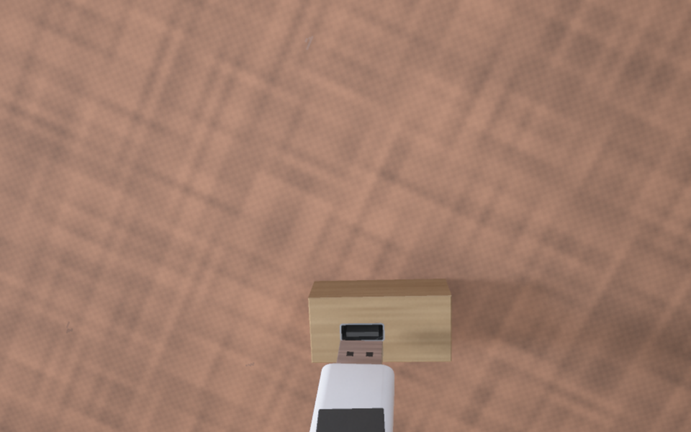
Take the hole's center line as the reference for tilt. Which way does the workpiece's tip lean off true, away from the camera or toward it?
Toward

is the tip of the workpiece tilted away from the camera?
no

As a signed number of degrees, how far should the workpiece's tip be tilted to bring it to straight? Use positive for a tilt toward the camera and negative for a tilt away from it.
-17°
